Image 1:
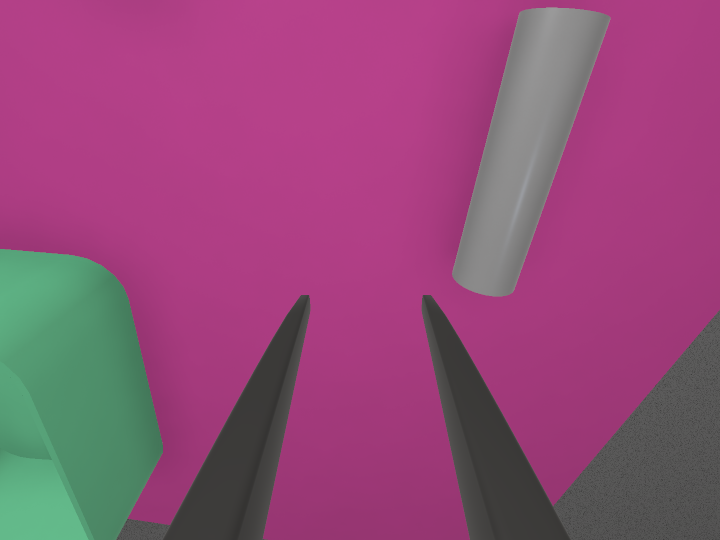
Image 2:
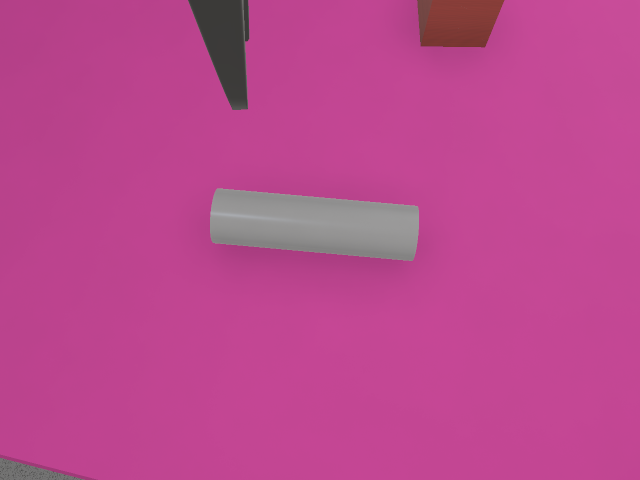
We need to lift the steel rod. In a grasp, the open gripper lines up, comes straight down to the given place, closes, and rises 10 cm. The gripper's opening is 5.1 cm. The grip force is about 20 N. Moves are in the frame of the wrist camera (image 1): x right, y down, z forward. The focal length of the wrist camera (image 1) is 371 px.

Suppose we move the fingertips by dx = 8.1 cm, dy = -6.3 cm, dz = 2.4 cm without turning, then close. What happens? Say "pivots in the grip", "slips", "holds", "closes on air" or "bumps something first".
slips
